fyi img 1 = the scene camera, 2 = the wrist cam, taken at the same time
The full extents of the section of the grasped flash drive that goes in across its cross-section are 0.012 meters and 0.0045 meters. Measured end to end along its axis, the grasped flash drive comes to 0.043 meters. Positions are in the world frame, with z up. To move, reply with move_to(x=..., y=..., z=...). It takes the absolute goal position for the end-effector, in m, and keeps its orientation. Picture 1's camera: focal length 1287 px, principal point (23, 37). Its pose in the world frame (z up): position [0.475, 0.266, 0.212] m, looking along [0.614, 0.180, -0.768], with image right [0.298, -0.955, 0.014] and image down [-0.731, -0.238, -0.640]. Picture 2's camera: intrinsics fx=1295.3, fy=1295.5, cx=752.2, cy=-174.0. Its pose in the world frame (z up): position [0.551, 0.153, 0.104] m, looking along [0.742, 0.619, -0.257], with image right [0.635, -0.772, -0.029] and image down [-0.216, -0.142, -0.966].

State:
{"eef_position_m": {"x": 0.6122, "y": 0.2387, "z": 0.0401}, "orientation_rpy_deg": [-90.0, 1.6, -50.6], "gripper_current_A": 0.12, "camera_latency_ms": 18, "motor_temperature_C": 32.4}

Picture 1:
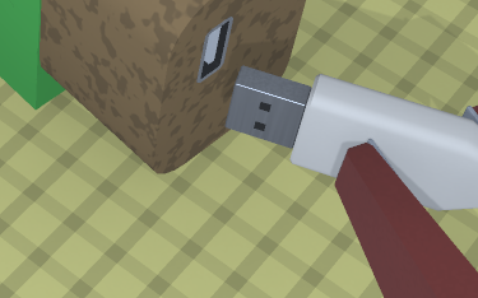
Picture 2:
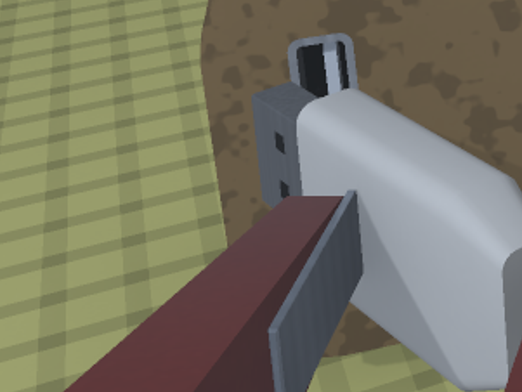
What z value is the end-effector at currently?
0.0401 m
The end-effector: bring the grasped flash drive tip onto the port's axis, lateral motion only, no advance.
move_to(x=0.6164, y=0.2360, z=0.0400)
